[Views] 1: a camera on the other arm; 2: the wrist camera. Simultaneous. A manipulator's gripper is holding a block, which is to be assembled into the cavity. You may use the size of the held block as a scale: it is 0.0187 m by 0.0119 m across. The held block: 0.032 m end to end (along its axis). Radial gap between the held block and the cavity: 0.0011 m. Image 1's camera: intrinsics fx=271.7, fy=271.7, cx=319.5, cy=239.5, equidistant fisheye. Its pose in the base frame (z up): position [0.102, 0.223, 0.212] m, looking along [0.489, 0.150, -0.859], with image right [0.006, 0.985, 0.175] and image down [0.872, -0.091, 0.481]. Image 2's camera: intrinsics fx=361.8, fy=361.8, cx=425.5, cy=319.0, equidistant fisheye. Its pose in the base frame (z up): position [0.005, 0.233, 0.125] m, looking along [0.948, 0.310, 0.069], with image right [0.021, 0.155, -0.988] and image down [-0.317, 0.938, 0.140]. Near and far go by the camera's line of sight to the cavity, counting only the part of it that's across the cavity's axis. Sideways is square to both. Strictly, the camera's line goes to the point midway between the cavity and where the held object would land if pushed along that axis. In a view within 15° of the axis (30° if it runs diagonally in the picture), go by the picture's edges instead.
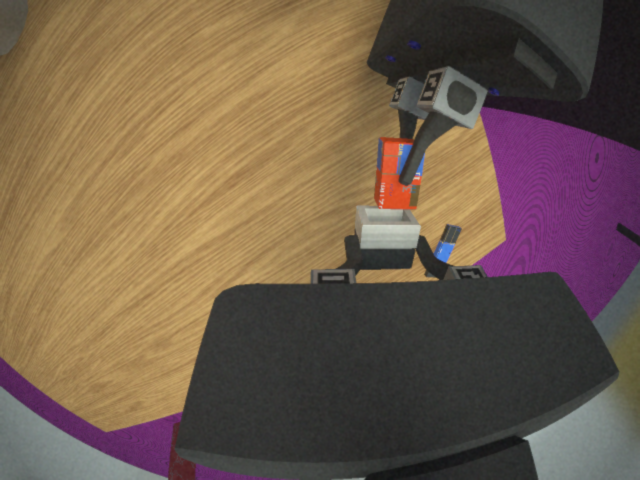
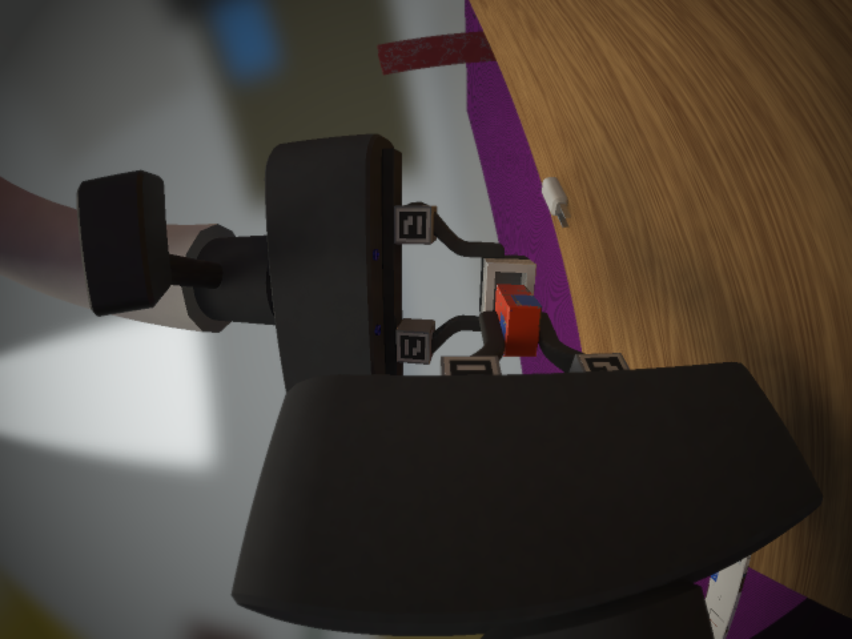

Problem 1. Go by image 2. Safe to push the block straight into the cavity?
No. Shift the block 2.4 mm right and 1.7 mm to the near side. Then push it straight in.

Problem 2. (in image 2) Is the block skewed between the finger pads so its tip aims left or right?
Right
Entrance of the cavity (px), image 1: [387, 214]
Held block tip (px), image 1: [394, 204]
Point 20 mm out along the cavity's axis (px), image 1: [391, 176]
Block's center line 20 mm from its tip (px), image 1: [399, 165]
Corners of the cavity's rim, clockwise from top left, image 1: [364, 208], [403, 209], [411, 221], [369, 221]
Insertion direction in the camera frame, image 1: [0.00, 0.85, 0.53]
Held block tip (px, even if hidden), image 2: [508, 305]
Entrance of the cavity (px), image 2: [509, 295]
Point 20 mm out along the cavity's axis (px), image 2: [517, 309]
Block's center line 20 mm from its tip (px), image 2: [517, 321]
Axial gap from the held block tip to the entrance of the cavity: 6.1 mm
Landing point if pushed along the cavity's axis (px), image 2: [506, 301]
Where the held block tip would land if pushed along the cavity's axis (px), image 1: [393, 215]
